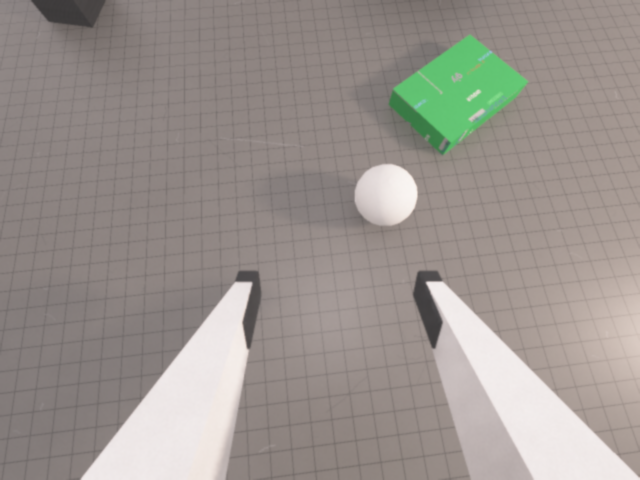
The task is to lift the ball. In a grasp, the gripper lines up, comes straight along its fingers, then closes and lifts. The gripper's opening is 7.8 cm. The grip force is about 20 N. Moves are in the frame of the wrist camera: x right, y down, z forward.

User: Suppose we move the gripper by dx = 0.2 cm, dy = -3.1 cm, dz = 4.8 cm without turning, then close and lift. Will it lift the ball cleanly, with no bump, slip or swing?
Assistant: No.
